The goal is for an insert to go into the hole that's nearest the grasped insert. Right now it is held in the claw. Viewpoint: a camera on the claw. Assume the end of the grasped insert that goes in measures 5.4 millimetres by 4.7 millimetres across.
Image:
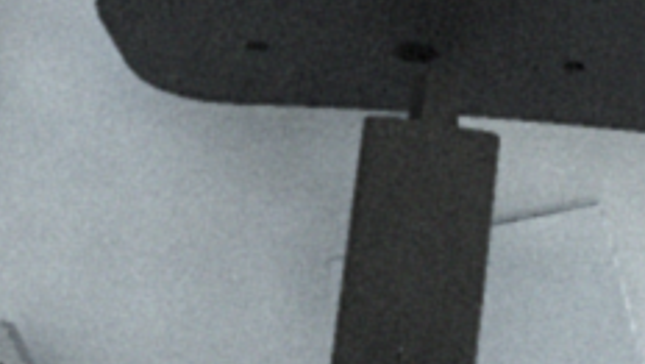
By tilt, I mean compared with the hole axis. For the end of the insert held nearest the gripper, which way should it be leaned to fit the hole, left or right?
right
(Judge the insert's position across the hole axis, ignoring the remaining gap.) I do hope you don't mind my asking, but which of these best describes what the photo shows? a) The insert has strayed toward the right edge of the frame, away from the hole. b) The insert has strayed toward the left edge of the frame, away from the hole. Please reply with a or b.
a
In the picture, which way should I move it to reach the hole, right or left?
left
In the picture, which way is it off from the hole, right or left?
right
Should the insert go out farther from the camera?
No
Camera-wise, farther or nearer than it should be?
Farther
